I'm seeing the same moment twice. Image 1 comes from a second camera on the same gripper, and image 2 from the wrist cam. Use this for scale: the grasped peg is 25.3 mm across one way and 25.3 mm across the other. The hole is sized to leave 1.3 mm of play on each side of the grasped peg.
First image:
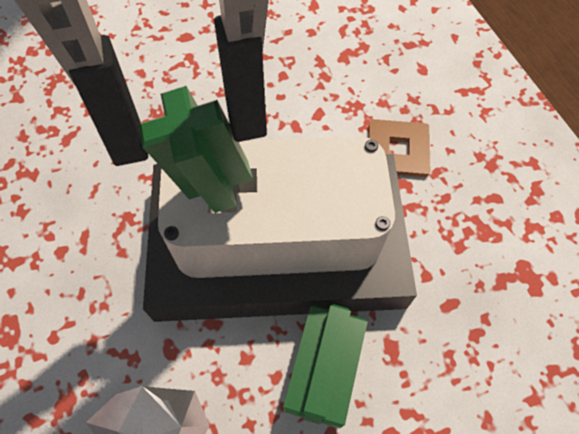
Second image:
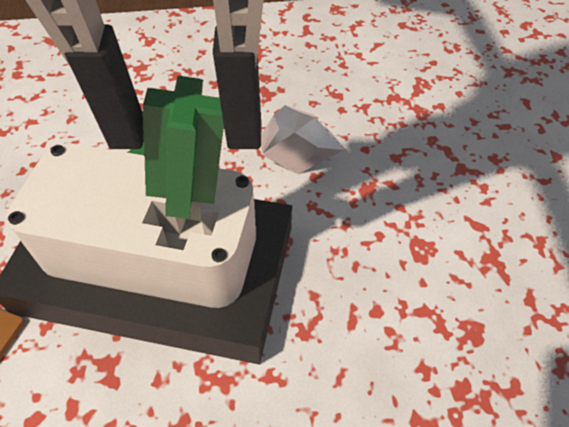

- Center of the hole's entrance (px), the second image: (180, 217)
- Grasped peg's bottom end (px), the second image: (181, 193)

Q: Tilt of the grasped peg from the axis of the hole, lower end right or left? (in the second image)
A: Left

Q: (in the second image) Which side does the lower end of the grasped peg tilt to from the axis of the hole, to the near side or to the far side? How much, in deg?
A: 1° to the near side
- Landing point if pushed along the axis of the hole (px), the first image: (222, 192)

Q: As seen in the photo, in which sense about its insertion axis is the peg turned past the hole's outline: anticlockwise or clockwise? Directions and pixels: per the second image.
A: anticlockwise
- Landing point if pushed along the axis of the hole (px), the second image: (184, 207)

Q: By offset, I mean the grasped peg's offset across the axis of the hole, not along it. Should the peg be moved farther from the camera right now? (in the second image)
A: No
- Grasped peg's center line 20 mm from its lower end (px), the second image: (183, 156)
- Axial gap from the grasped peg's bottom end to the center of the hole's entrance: 9 mm
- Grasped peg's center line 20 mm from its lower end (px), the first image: (204, 158)
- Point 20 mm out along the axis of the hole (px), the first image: (216, 154)

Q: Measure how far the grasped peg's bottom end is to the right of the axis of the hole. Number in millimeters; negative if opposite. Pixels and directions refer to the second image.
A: 2

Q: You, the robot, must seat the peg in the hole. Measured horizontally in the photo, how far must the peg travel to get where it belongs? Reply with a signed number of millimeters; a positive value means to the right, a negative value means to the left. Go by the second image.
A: -2 mm
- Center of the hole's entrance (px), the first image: (222, 181)
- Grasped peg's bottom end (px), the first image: (219, 181)

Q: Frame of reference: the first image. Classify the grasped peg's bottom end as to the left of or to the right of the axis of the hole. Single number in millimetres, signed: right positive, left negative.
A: -1

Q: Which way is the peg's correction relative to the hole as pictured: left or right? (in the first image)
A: Right

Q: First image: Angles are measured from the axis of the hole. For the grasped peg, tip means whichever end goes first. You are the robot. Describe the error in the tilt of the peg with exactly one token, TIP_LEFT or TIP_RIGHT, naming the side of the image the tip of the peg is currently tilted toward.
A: TIP_RIGHT

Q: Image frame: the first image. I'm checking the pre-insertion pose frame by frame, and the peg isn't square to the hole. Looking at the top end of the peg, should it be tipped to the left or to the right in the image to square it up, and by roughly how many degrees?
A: To the right, about 10°
